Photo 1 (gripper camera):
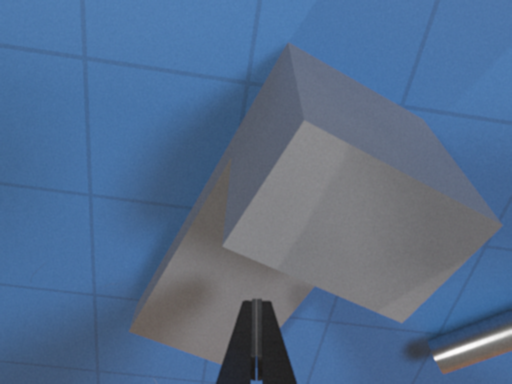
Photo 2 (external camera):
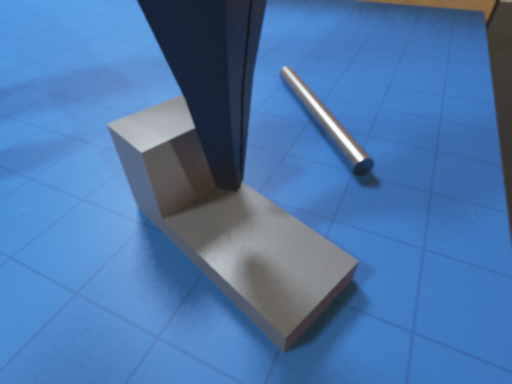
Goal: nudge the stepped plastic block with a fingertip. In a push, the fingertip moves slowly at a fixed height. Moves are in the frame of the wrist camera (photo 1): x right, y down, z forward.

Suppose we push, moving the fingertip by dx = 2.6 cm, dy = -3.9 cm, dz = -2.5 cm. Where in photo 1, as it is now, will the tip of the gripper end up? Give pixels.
(352, 190)

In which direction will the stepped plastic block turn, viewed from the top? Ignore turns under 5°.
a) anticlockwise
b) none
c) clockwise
b
